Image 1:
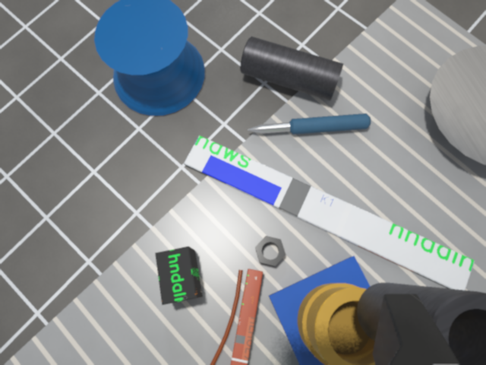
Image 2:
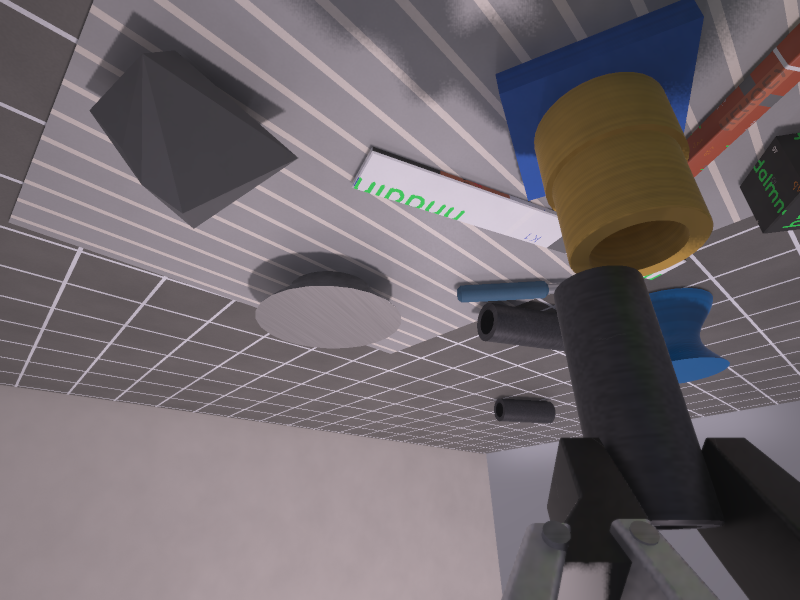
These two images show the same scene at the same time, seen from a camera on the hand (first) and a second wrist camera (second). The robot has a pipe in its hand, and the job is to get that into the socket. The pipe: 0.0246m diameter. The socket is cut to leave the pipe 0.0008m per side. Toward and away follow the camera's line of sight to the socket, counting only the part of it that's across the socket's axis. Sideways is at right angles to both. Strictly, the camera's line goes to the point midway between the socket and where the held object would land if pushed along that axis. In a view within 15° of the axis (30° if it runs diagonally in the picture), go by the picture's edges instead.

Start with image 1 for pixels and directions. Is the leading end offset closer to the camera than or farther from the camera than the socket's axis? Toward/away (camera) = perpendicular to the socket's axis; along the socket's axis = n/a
farther
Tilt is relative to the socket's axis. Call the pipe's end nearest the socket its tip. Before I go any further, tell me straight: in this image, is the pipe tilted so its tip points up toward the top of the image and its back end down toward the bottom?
Yes
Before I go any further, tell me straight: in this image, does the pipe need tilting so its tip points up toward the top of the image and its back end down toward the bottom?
No
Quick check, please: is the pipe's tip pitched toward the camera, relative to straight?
Yes
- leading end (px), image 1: (386, 313)
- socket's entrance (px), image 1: (358, 332)
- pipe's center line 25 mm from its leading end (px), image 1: (413, 321)
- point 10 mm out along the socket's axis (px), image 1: (365, 335)
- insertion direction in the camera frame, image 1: [0.03, 0.26, 0.96]
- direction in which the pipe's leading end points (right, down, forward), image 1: [0.00, 0.22, 0.98]
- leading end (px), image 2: (597, 289)
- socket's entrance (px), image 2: (637, 249)
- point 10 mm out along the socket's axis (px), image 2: (647, 278)
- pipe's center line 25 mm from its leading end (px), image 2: (618, 368)
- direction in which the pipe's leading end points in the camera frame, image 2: [0.00, -0.87, 0.50]
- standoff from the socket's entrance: 8.3 mm
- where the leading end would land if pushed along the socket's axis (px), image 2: (590, 265)
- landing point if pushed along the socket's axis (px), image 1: (380, 311)
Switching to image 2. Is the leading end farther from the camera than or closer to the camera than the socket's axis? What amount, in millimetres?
1.9 mm farther
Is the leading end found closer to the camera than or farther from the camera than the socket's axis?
farther
